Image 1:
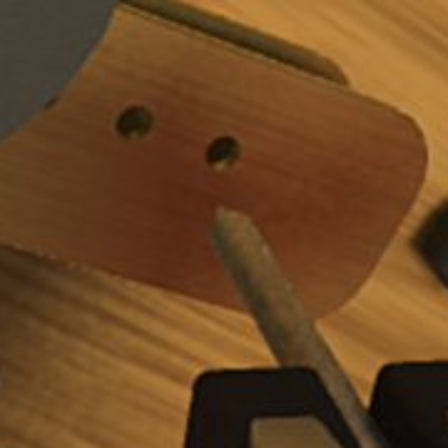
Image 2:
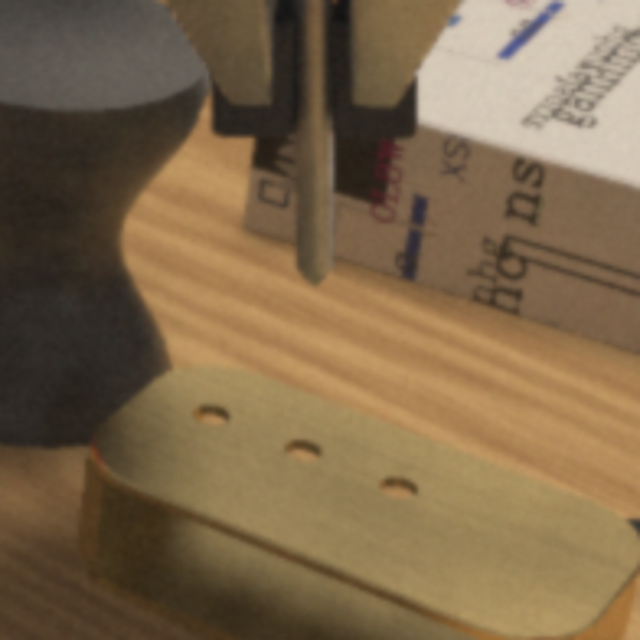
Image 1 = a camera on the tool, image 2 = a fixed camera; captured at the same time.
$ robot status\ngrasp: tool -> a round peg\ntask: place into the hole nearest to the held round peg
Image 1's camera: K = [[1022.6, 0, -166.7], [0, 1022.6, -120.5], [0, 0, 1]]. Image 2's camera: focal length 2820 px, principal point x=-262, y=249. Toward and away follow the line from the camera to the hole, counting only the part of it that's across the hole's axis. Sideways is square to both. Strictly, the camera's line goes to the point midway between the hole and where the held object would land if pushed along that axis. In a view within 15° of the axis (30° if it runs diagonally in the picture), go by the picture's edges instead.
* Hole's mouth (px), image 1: x=134, y=123
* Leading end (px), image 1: x=220, y=212
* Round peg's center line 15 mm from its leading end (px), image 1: x=282, y=319
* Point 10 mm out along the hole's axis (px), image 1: x=170, y=164
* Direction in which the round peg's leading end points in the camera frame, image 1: [-0.04, -0.37, 0.93]
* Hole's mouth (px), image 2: x=303, y=450
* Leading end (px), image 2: x=314, y=284
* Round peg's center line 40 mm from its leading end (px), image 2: x=313, y=23
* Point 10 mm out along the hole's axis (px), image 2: x=312, y=388
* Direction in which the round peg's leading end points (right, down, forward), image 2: [0.11, 0.83, 0.55]
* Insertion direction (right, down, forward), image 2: [-0.02, 0.87, 0.49]
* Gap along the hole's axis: 24.4 mm
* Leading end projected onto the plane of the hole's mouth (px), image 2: x=292, y=436
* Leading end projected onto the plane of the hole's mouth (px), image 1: x=124, y=103

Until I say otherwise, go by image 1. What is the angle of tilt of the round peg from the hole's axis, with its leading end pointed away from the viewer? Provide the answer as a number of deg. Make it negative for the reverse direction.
0

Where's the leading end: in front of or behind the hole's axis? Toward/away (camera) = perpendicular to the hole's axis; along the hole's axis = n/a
In front

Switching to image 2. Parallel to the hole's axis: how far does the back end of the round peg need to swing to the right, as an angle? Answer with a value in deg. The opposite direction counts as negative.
+7
